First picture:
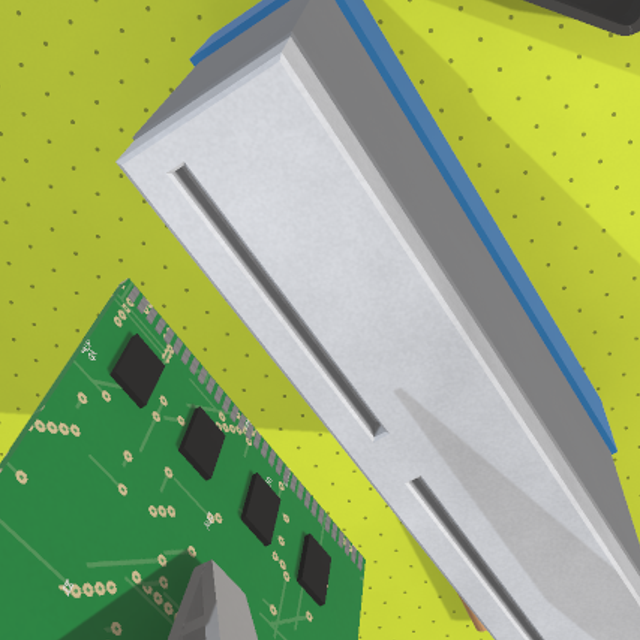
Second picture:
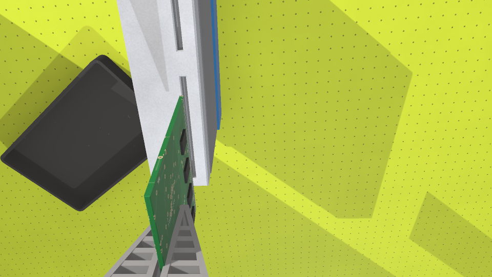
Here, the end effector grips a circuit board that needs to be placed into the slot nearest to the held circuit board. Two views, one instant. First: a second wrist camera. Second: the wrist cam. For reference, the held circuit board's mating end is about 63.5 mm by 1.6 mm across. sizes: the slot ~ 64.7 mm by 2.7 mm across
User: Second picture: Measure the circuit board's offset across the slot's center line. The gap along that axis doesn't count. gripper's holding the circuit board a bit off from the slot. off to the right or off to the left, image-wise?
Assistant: to the right

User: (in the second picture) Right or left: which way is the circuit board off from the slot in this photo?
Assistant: It's off to the right.

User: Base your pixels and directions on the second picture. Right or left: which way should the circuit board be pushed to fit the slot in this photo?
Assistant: It should be pushed to the left.

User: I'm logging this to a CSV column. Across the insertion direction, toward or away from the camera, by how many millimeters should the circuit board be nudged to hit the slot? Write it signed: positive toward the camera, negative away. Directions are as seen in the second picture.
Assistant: -5.0

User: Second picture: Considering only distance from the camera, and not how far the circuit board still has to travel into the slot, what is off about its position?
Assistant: It is too close to the camera

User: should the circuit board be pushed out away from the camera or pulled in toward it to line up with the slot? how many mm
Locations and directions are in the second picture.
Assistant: pushed out away from the camera, 5.0 mm
